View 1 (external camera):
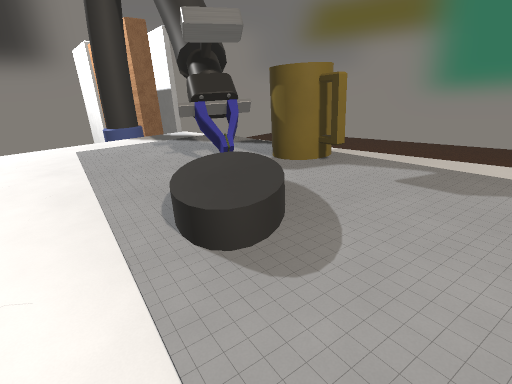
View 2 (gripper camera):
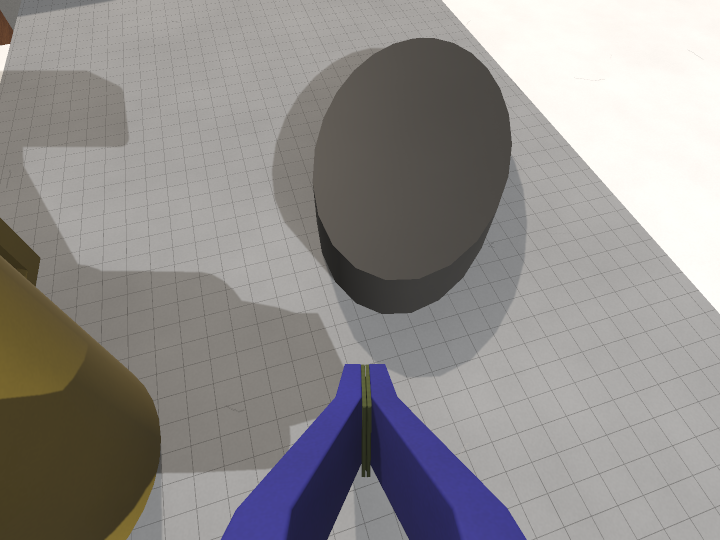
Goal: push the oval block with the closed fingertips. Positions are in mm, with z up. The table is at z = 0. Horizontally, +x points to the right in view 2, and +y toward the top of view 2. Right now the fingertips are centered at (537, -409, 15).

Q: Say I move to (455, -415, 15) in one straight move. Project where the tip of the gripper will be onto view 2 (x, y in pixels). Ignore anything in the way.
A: (76, 415)

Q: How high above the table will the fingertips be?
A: 15 mm

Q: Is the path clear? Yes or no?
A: No
